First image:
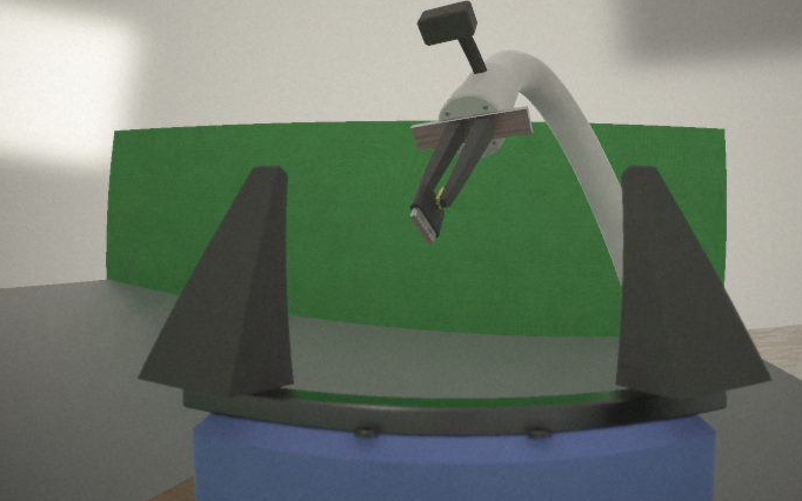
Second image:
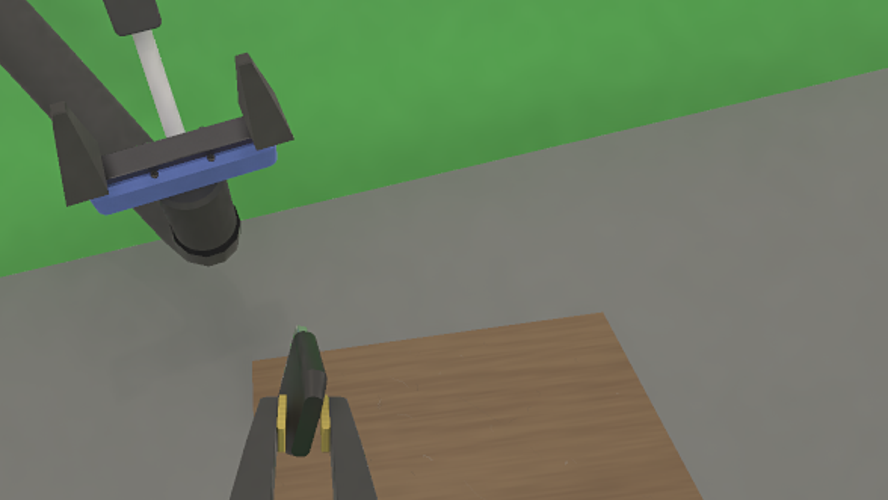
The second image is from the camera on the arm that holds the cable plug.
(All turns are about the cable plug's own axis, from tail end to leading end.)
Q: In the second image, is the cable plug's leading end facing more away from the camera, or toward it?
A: away
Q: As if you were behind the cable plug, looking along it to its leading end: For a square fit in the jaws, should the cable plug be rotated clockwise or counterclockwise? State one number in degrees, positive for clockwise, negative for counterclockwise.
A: -13.8
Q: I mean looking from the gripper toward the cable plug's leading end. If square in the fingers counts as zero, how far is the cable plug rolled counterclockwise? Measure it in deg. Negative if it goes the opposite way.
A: -13.8
